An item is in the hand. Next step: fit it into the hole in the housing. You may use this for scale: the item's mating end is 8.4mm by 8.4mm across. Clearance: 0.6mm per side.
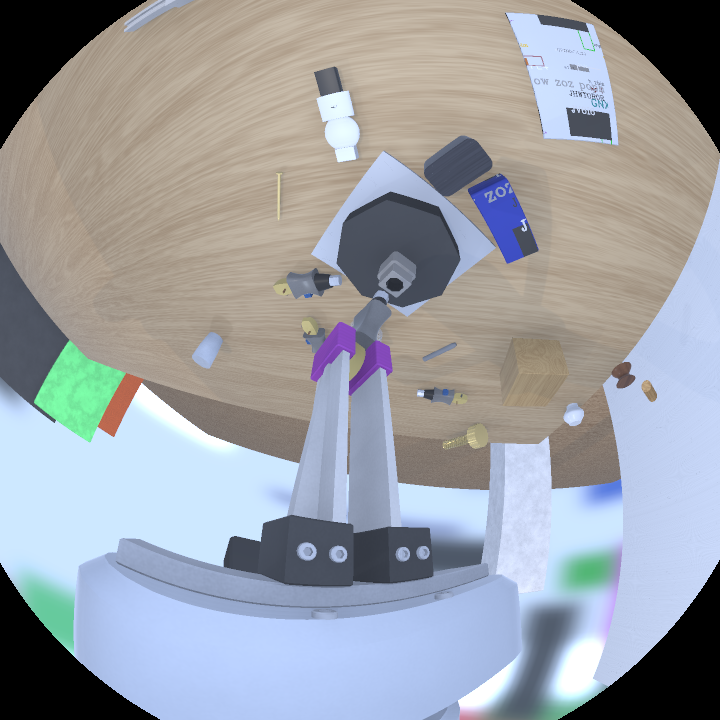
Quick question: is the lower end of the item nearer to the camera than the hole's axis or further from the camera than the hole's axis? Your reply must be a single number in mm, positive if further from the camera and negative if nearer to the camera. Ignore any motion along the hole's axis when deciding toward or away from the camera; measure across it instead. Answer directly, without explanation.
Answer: 4.8

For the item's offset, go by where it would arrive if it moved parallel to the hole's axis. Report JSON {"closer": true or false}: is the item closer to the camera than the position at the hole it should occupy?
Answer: {"closer": false}

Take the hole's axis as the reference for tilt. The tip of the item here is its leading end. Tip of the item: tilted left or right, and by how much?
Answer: Right by 8°

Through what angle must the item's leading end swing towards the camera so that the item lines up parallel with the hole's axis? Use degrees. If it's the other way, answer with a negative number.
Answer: 2

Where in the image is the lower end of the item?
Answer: (382, 296)

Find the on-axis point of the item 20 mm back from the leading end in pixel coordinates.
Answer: (371, 316)

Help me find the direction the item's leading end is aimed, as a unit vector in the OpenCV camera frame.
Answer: [0.35, -0.72, 0.60]

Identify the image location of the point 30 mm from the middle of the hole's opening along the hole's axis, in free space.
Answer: (388, 318)

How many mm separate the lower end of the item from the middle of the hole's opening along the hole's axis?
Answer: 7.5 mm

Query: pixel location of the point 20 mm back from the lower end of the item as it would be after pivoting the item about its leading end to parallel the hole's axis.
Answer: (376, 319)

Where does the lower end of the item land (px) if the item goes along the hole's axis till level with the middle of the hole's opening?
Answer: (383, 288)
